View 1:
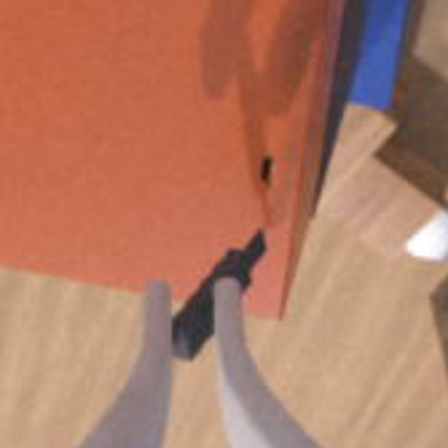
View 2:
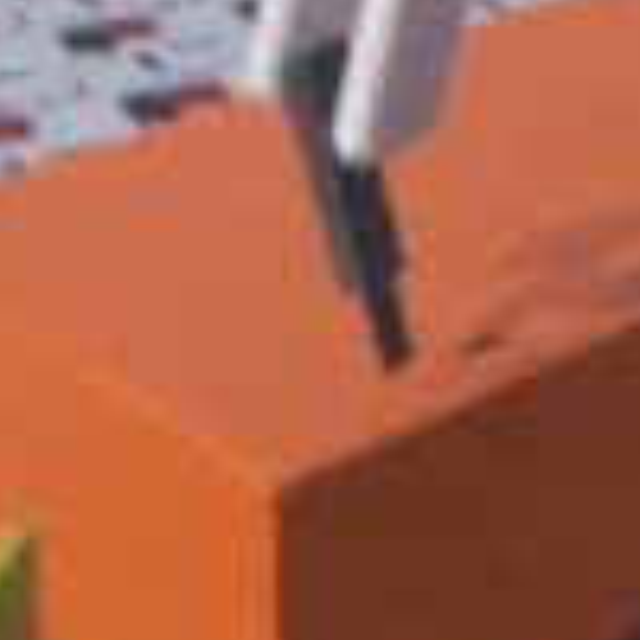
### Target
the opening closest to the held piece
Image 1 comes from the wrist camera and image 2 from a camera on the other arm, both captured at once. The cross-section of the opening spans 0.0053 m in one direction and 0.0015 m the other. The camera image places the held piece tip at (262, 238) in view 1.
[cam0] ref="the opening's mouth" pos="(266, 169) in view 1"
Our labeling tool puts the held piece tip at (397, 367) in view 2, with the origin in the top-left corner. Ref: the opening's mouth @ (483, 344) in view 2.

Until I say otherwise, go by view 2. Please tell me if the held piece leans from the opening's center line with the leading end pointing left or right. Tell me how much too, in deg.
14° right
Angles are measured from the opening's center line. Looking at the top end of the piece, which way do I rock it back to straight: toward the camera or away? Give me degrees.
Toward the camera, 7°
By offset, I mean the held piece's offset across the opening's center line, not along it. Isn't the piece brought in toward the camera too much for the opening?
Yes
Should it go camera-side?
No.
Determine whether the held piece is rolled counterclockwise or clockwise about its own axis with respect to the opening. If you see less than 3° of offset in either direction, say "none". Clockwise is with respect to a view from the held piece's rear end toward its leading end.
counterclockwise
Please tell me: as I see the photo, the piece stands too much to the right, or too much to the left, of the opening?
Too much to the left
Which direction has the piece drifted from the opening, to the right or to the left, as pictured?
It has drifted to the left.
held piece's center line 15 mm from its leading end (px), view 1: (220, 291)
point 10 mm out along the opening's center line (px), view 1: (254, 200)
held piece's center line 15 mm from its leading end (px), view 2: (353, 204)
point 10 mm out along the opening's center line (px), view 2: (485, 243)
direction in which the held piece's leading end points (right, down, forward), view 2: [0.22, 0.92, 0.31]
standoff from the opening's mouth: 2.3 mm
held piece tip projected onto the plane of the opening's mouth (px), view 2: (397, 391)
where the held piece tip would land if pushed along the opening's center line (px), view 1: (265, 230)
